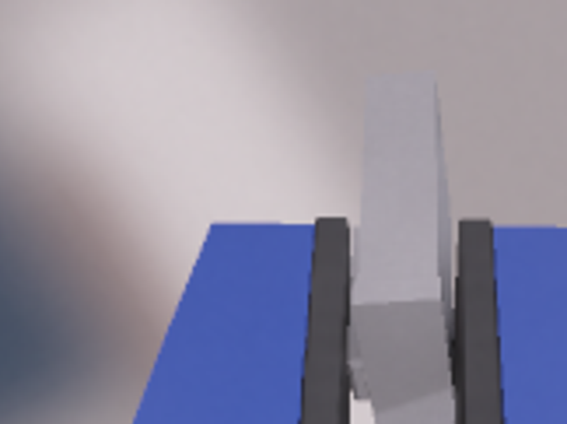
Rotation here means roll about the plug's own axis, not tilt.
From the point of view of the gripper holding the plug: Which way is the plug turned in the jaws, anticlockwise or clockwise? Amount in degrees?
6.6° anticlockwise
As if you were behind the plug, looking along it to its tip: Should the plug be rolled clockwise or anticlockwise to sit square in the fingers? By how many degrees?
6.6° clockwise
